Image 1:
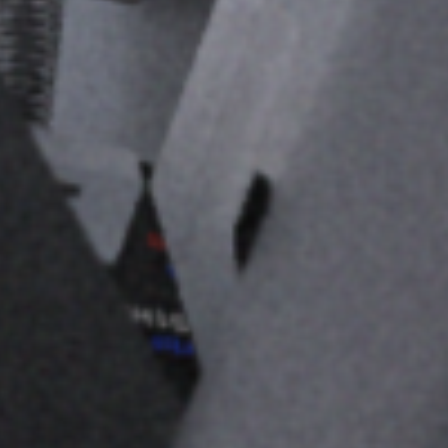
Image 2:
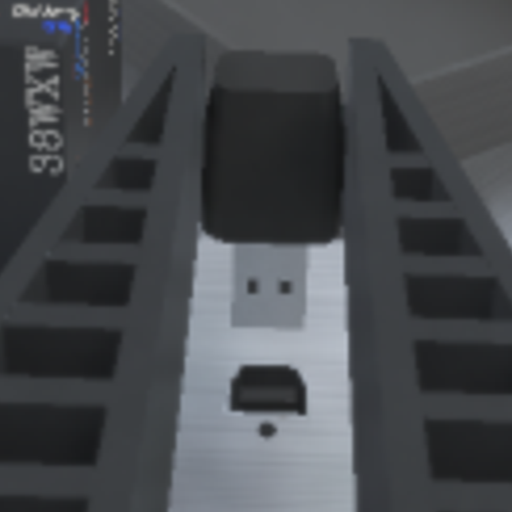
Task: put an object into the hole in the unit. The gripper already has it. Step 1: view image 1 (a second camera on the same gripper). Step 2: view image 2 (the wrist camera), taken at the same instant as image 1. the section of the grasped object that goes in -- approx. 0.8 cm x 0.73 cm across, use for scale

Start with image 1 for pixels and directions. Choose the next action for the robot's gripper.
It's lined up and straight, so guide it straight in.
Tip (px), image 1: x=124, y=199
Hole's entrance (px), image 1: x=253, y=226
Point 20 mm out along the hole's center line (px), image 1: x=23, y=175
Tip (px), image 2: x=268, y=308
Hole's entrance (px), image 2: x=268, y=389
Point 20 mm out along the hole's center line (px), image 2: x=273, y=243
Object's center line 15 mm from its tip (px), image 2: x=272, y=194
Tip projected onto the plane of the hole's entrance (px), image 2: x=266, y=387
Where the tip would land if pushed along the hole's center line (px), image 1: x=252, y=227
